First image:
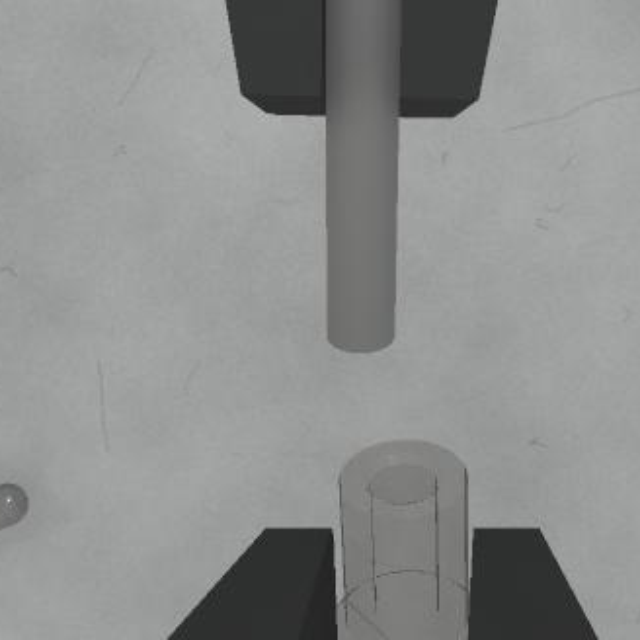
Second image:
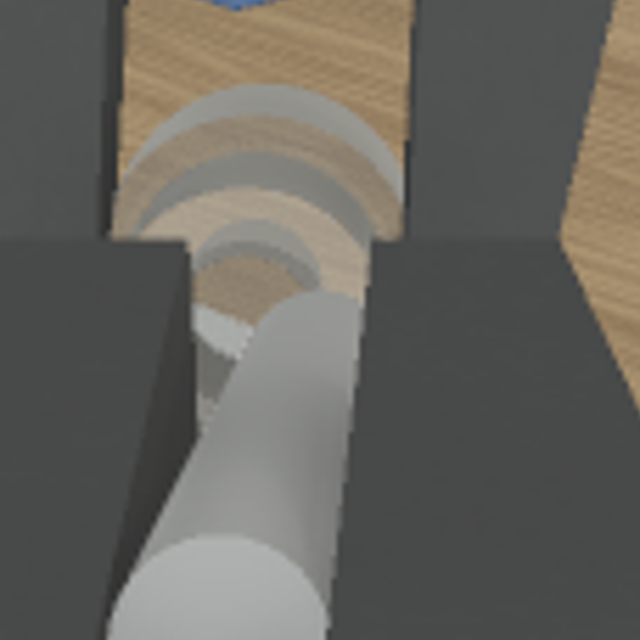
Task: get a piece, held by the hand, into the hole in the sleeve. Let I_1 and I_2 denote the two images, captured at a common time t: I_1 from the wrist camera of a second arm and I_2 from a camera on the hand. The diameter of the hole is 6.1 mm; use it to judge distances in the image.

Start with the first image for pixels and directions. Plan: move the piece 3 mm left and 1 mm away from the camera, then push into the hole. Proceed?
Not yet. That move goes the wrong way. Tilt the piece's tail end 2° left, pivoting on its tip. Shift the piece 3 mm right and 1 mm away from the camera. Then push it straight in.
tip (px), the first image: [360, 335]
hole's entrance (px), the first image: [403, 477]
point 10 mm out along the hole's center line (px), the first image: [400, 384]
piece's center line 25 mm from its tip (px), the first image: [363, 63]
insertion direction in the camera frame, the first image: [0.00, 0.91, 0.42]
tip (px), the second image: [321, 370]
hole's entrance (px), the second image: [244, 334]
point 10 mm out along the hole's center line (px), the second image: [236, 369]
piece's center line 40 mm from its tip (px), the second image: [247, 573]
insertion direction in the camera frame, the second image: [-0.02, 0.09, 1.00]
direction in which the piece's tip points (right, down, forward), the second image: [0.02, 0.09, 1.00]
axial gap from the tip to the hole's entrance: 16 mm
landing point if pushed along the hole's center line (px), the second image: [325, 315]
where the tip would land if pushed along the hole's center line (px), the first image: [366, 483]
